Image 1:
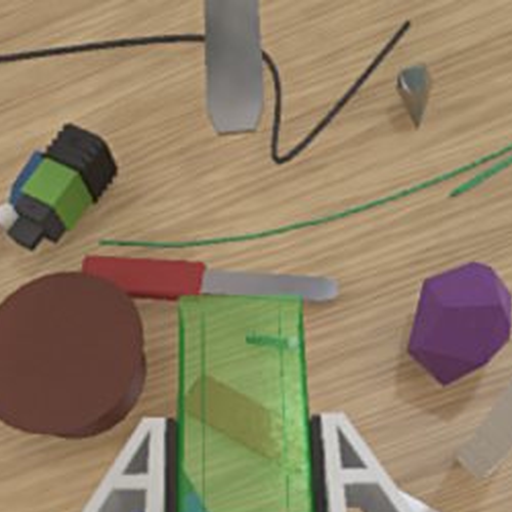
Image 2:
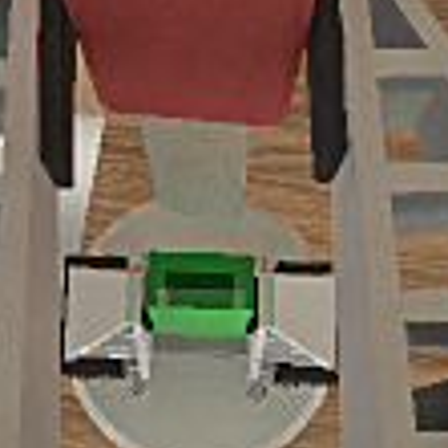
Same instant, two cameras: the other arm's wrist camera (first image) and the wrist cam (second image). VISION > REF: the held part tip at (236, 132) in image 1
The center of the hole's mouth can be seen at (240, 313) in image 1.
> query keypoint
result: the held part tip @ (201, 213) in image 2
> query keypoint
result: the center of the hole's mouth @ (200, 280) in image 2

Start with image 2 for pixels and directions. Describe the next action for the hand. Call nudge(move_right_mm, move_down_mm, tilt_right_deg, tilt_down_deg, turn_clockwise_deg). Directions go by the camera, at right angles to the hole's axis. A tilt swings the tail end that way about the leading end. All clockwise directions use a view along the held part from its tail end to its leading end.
nudge(-0.3, 4.4, 1, 0, -4)
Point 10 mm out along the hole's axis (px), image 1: (239, 272)
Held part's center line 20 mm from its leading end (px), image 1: (234, 70)
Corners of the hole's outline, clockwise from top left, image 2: (165, 271), (235, 273), (235, 290), (164, 287)
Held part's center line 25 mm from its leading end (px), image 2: (199, 181)
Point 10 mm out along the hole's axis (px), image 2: (200, 273)
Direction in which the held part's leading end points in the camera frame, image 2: [0.03, 0.31, 0.95]
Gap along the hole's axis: 52.8 mm
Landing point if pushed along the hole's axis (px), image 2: (201, 260)
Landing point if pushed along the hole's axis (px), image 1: (241, 325)
